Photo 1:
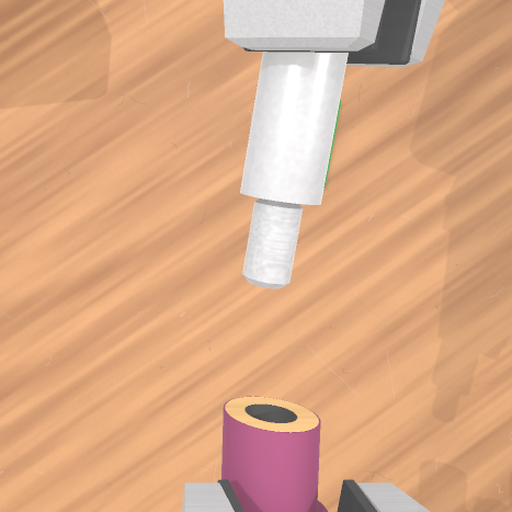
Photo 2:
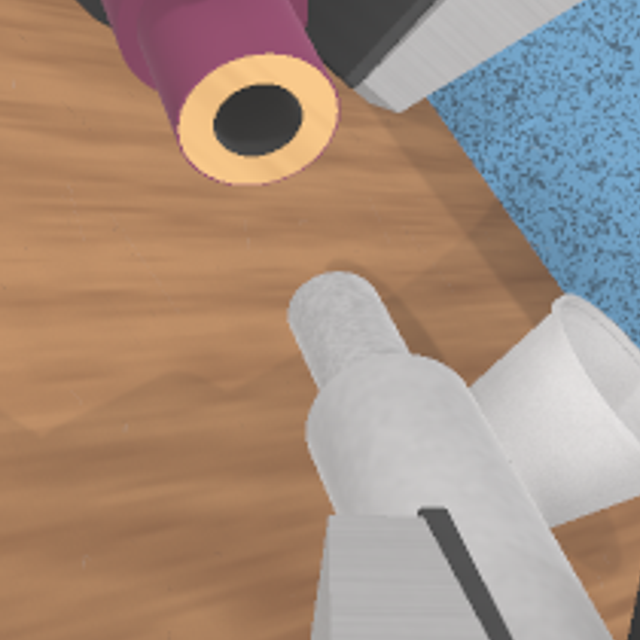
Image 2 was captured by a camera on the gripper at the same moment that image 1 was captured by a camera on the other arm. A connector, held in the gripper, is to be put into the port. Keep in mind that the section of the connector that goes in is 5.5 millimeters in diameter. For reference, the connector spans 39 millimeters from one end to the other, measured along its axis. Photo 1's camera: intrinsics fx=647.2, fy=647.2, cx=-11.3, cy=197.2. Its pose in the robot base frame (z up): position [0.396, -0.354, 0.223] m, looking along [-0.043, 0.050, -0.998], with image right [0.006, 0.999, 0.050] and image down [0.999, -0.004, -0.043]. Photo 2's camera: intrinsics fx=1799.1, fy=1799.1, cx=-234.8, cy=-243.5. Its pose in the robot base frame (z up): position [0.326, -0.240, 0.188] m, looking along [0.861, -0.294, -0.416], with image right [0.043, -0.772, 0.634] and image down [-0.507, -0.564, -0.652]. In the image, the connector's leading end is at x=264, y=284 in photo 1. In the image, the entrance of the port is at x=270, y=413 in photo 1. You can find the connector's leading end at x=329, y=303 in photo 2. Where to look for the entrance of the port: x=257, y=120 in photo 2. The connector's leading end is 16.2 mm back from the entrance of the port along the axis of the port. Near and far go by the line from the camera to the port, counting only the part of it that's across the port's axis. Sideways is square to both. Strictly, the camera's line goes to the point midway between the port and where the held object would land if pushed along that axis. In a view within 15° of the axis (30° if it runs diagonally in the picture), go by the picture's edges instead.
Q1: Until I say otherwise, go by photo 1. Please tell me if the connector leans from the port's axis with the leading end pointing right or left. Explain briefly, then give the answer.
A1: Leading end at x=264, y=284
20 mm back along its center line: x=292, y=124
If it were straight, that would be at x=270, y=123
The difference has a component of 22.2 px right
At about 8.99 px/mm, that's 22.2 / 8.99 = 2.5 mm
Its back end leans asin(2.5 / 20) = 7° that way, so its leading end points left
Final answer: left

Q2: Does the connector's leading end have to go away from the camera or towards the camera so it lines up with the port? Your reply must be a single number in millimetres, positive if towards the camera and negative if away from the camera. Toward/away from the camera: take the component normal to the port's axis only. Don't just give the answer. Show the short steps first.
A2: Photo 1: leading end at x=264, y=284, port at x=270, y=413
Photo 2: leading end at x=329, y=303, port at x=257, y=120
Let g be the gap along the axis, d the offset away from photo 1's camera, and s the offset to the right in photo 1
s ≈ -1.2 mm
In photo 1 it looks 15.4 mm out along the axis: 0.93 g + 0.36 d = 15.4
In photo 2 it looks -0.7 mm across the axis (right is positive): -1.0 d + 0.04 s = -0.7
Solving: g = 16.3 mm, d = 0.7 mm
Final answer: 0.7
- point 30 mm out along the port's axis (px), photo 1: x=278, y=174
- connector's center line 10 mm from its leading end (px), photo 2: x=384, y=412
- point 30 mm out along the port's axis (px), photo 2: x=417, y=465
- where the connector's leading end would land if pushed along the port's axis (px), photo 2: x=254, y=136
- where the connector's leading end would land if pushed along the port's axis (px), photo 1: x=260, y=410
